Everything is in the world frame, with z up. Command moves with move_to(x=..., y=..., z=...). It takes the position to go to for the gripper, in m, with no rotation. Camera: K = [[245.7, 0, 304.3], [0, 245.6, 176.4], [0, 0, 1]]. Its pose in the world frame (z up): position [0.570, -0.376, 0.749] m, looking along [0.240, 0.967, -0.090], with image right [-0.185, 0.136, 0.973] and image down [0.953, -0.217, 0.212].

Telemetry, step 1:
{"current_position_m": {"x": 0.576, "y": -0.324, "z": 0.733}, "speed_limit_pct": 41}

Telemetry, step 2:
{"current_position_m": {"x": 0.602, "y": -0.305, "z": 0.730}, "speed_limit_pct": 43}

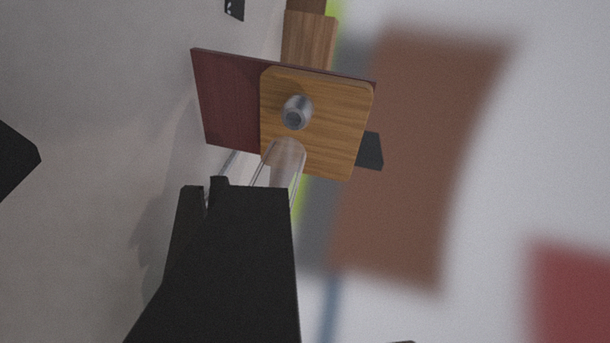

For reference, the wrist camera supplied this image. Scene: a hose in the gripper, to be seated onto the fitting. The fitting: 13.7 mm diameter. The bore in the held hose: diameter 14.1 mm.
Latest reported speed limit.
43%

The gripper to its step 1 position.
move_to(x=0.576, y=-0.324, z=0.733)
